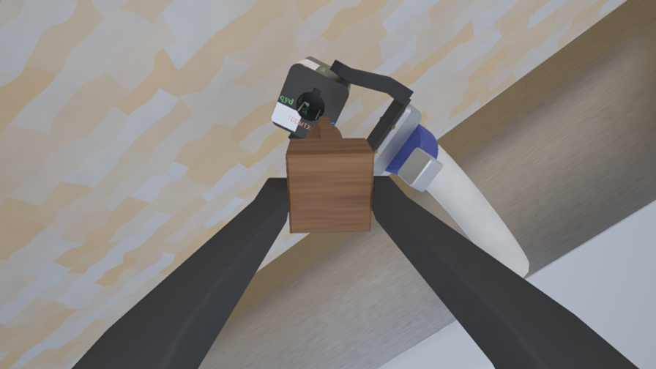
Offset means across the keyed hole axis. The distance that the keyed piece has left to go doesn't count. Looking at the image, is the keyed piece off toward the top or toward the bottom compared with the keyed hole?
It's off toward the bottom of the image.
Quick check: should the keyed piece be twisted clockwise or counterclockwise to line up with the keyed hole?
clockwise
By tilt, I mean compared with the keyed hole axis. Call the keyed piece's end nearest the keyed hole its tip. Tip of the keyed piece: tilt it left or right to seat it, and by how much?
Right by 8°
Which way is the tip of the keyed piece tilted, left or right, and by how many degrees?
Left, 8 degrees
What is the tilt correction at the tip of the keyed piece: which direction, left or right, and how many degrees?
Right, 8°
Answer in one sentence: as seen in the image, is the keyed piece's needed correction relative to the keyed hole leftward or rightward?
Its needed correction is leftward.
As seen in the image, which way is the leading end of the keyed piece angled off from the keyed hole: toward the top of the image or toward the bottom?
bottom
